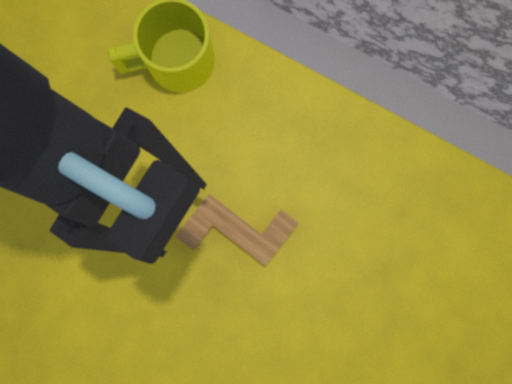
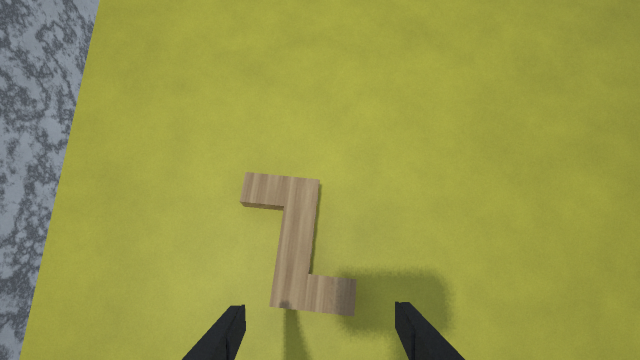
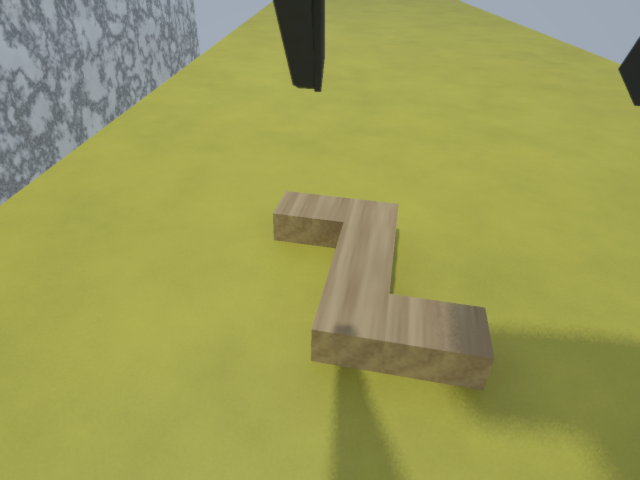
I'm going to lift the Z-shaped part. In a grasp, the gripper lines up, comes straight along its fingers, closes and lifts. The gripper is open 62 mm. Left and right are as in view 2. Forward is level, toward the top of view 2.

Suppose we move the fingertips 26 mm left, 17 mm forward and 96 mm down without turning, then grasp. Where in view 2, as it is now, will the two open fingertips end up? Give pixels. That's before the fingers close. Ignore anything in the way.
(240, 282) and (327, 281)

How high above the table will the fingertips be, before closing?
-6 mm

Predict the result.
A finger hits the Z-shaped part on the way in.

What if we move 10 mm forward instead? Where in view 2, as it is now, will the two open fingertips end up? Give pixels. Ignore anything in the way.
(247, 292) and (392, 290)

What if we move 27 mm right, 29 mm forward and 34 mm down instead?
(312, 255) and (426, 253)

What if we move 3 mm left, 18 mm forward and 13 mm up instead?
(235, 270) and (391, 267)

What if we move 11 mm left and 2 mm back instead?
(218, 321) and (368, 318)
